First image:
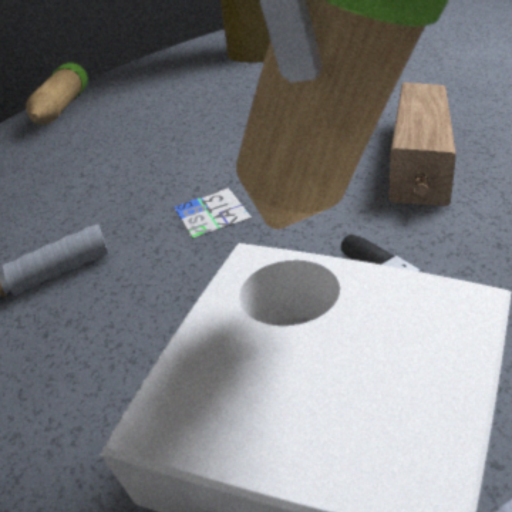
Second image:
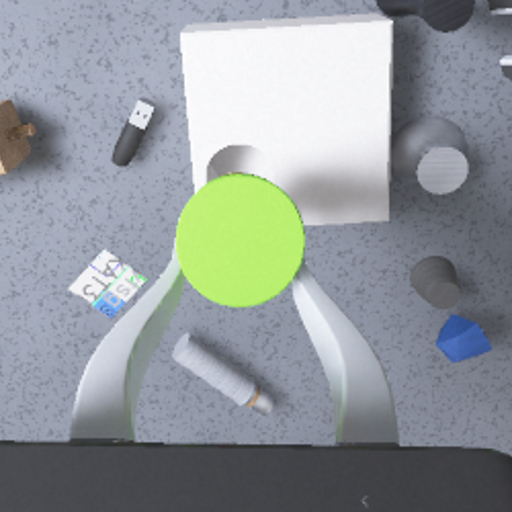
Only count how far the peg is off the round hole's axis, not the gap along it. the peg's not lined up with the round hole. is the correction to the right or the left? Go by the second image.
to the right
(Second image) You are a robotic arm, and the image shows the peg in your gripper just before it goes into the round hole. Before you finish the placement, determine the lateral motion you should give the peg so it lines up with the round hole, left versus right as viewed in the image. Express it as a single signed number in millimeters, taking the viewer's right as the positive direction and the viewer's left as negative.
+0.9 mm
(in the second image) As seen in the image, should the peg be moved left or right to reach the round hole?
Right
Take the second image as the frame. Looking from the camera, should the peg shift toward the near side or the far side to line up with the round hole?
Near side
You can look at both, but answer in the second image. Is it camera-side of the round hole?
No.
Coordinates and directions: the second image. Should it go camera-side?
Yes.
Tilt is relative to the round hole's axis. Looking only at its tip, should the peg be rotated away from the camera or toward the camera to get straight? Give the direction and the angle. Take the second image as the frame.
Toward the camera, 22°
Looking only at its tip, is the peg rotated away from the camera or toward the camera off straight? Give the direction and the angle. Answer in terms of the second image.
Away from the camera, 22°
